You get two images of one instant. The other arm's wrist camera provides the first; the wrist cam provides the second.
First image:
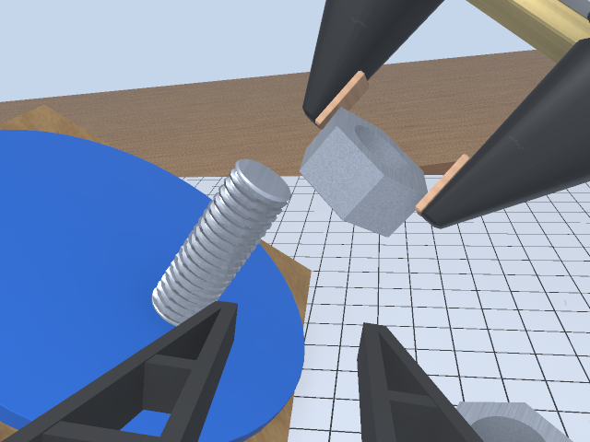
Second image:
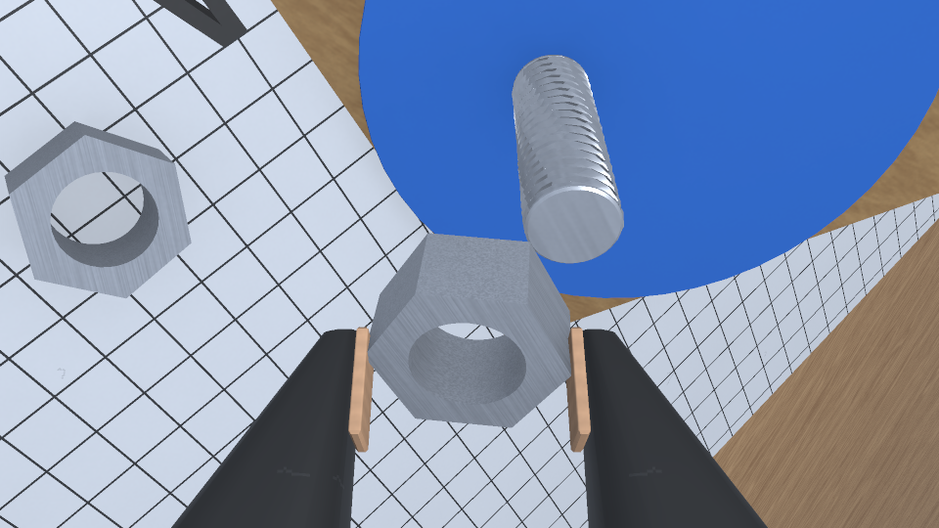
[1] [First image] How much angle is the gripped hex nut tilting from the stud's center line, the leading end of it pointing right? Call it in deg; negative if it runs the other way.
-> -4.2
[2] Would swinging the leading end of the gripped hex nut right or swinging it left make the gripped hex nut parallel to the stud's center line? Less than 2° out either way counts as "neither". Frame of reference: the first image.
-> Right
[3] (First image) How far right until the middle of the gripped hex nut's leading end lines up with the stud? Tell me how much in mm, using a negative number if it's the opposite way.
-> -17.4
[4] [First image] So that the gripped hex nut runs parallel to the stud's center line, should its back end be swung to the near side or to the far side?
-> Far side
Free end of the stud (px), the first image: [265, 178]
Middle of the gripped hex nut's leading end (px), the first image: [345, 192]
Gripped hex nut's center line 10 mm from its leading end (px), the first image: [372, 161]
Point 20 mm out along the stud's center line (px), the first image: [311, 109]
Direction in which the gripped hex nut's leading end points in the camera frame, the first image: [-0.59, 0.68, 0.43]
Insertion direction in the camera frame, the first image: [-0.54, 0.74, 0.39]
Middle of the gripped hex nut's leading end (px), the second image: [474, 301]
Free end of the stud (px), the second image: [573, 227]
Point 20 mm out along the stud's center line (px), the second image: [589, 318]
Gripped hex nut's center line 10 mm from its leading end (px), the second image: [469, 347]
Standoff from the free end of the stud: 8.0 mm
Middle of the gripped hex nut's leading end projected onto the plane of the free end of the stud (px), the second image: [474, 267]
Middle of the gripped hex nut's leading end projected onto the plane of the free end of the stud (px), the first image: [326, 217]
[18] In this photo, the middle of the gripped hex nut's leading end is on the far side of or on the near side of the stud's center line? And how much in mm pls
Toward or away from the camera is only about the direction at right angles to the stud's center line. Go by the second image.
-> 6.5 mm to the far side
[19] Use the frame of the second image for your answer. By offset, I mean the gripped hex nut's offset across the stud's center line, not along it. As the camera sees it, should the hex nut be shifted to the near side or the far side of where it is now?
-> the near side
